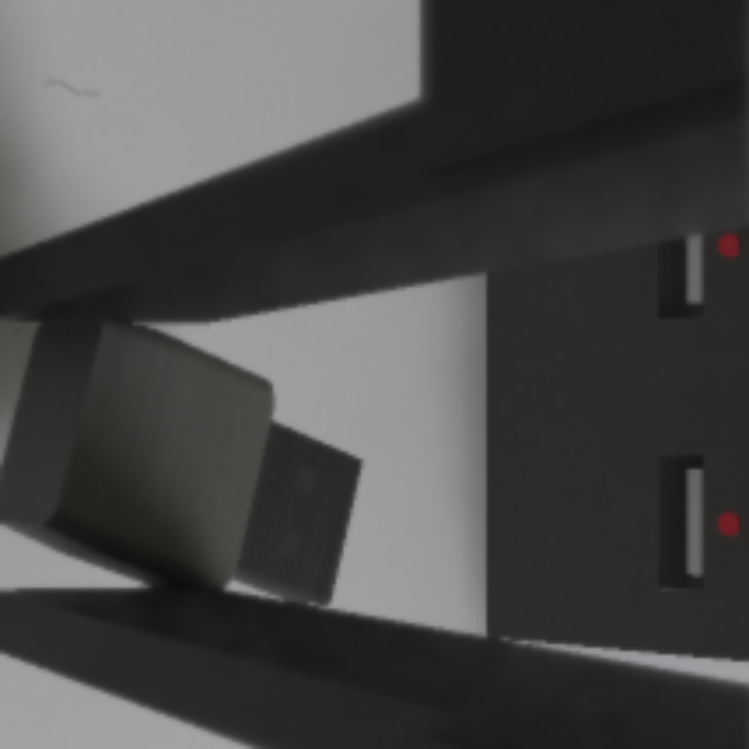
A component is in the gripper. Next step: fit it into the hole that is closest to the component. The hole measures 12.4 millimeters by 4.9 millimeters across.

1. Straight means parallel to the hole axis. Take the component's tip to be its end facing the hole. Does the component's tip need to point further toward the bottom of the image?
No
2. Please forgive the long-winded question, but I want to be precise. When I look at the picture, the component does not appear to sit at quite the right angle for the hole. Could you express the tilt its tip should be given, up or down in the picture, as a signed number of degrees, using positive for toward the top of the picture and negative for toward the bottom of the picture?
+18°
